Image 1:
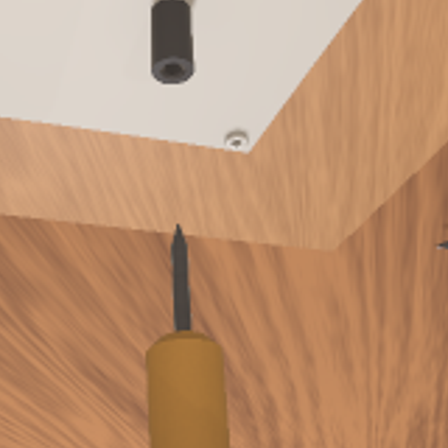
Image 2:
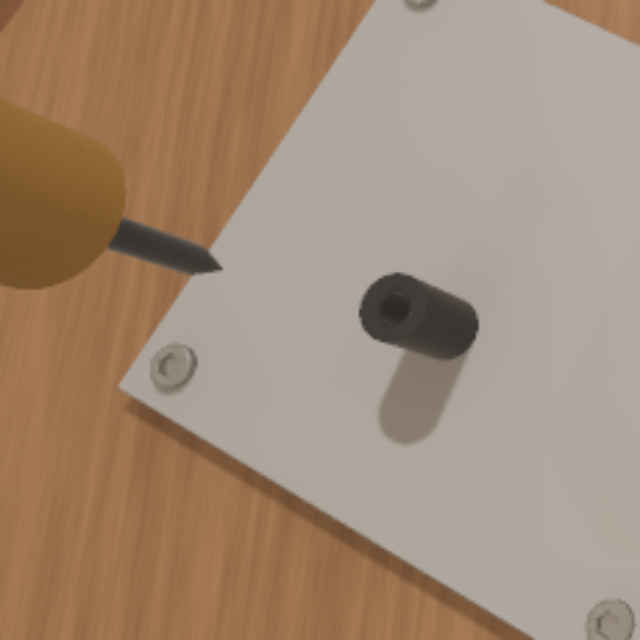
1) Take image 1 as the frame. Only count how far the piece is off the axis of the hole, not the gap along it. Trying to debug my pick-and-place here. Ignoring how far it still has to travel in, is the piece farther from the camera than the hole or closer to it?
Closer
